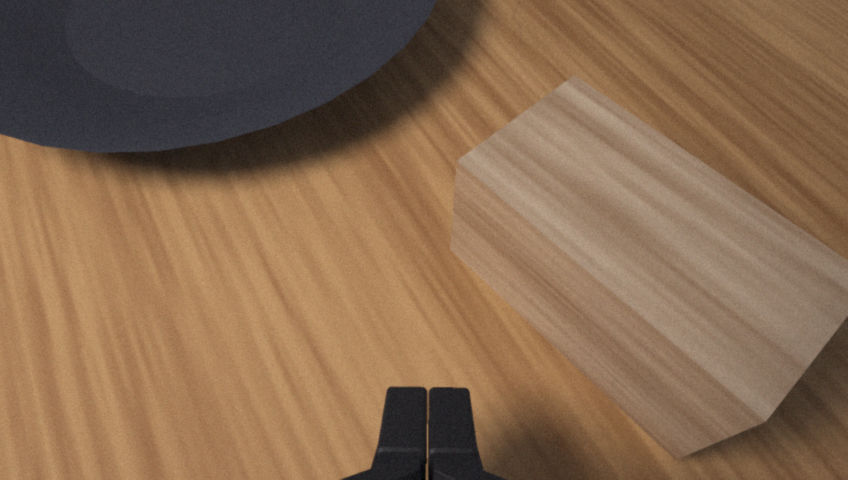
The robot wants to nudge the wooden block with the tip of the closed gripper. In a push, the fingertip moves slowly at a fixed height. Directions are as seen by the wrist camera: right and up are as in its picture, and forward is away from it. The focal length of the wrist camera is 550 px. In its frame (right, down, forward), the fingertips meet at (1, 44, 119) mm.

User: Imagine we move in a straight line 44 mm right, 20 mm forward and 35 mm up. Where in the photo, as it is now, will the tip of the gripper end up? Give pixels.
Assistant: (602, 275)

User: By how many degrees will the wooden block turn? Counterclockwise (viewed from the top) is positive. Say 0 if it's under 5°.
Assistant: 0
